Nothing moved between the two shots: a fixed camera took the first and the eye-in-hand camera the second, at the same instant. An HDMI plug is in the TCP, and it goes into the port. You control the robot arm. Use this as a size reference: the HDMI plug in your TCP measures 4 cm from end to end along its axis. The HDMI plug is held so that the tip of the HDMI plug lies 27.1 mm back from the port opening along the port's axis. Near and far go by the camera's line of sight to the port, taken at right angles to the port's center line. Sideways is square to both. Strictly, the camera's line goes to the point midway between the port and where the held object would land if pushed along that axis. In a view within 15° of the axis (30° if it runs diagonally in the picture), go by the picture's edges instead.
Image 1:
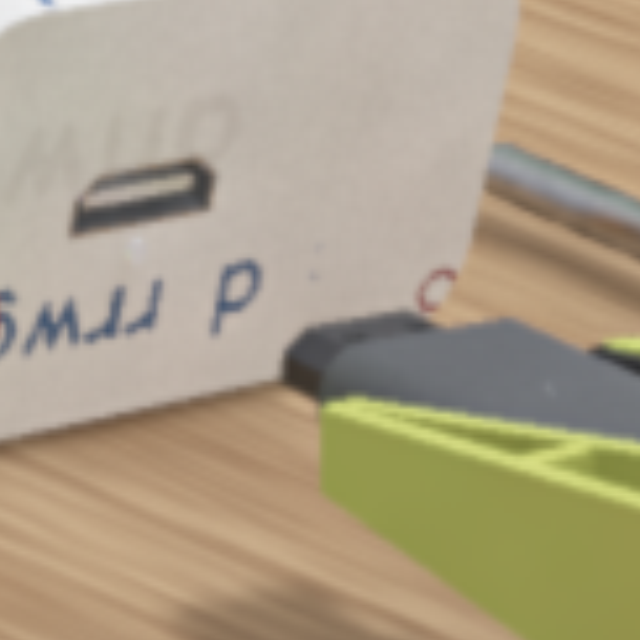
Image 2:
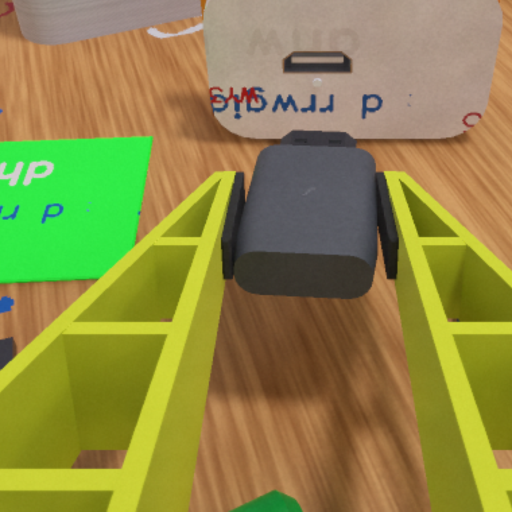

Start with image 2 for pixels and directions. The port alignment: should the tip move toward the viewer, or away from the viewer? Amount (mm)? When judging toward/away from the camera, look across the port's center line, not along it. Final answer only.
toward, 0.1 mm

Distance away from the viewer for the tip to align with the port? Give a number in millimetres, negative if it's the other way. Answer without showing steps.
-0.1

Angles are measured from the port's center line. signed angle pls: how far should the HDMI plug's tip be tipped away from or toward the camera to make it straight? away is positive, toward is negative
-10.4°

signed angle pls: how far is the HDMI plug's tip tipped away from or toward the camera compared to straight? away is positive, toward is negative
+10.4°

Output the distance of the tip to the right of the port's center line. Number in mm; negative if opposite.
0.1

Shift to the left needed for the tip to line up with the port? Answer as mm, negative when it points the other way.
0.1
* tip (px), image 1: (352, 343)
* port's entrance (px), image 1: (144, 195)
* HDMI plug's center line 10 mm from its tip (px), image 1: (431, 382)
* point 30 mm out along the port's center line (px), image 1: (375, 359)
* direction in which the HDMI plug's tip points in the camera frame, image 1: [-0.43, -0.33, 0.84]
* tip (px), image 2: (319, 141)
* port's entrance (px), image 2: (317, 62)
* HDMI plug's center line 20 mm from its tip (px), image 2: (312, 199)
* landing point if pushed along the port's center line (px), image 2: (317, 62)
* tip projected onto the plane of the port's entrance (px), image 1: (145, 196)

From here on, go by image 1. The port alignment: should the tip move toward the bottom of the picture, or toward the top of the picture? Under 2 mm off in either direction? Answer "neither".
neither
